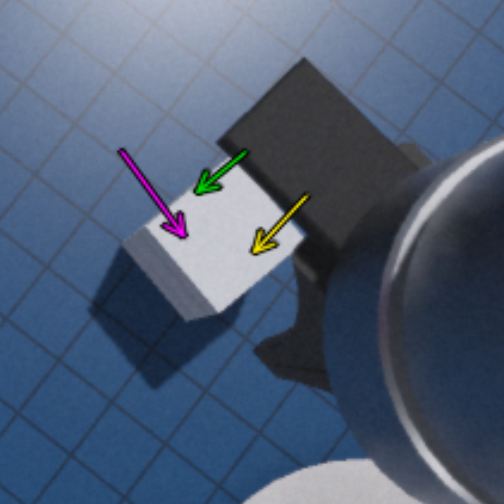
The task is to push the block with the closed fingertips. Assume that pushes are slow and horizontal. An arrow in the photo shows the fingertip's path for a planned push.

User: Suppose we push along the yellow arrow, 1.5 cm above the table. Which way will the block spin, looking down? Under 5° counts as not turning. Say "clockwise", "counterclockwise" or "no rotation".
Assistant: clockwise
